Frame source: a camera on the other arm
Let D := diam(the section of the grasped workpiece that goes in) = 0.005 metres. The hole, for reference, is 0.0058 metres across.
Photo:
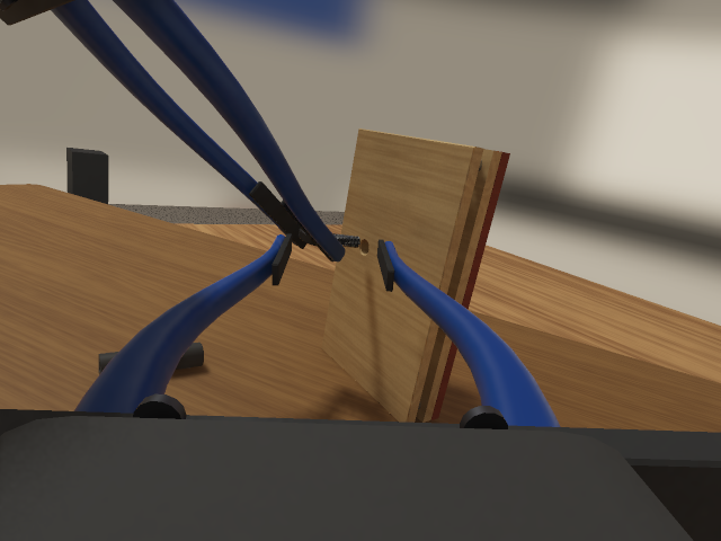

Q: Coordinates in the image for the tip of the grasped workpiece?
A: (357, 242)

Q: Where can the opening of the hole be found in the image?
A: (364, 247)

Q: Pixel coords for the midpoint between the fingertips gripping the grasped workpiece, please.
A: (321, 249)

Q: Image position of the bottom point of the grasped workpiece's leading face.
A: (357, 248)

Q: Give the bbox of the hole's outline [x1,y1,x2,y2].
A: [360, 240, 368, 254]

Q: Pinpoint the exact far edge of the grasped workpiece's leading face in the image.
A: (354, 242)

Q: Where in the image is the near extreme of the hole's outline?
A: (368, 247)

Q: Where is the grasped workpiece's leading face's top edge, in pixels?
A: (358, 236)

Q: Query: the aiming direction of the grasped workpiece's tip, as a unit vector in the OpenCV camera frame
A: [0.85, 0.06, 0.52]

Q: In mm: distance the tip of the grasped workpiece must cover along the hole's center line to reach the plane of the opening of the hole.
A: 3.8 mm

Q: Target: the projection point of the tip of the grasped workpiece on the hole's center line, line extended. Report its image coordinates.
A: (356, 247)

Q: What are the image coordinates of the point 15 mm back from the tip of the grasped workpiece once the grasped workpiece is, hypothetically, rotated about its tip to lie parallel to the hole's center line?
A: (326, 241)

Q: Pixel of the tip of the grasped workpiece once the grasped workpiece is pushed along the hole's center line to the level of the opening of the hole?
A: (365, 242)

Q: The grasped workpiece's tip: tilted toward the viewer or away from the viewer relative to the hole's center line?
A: Toward

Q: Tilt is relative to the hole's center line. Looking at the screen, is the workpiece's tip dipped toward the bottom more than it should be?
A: Yes

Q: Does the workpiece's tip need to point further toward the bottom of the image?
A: No

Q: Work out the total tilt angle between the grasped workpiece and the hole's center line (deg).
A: 7
